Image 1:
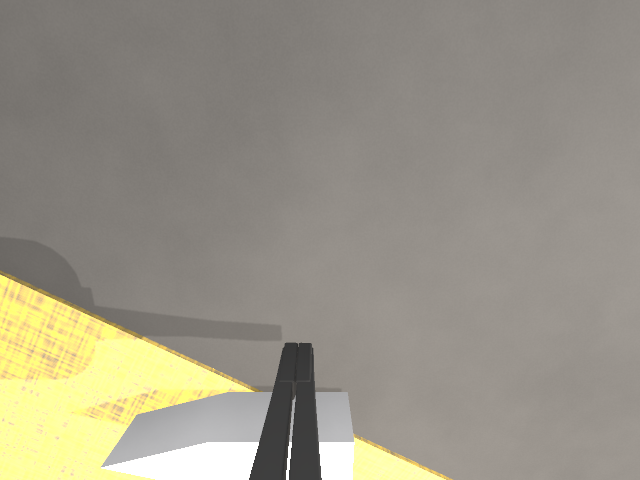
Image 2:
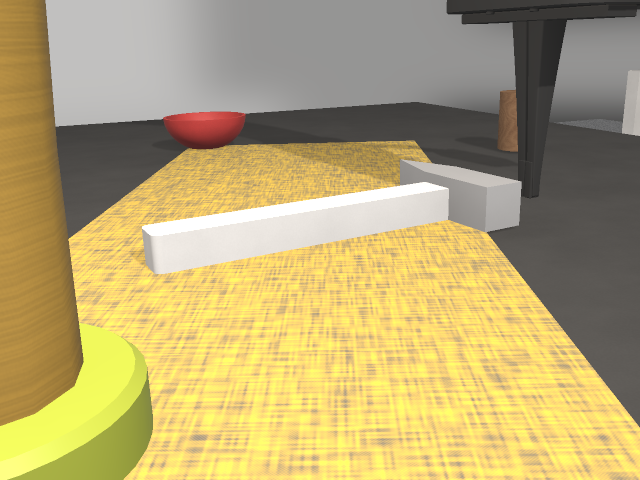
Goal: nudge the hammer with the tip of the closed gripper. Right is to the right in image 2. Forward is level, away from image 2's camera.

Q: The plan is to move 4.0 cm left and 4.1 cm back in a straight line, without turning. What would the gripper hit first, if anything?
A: The hammer
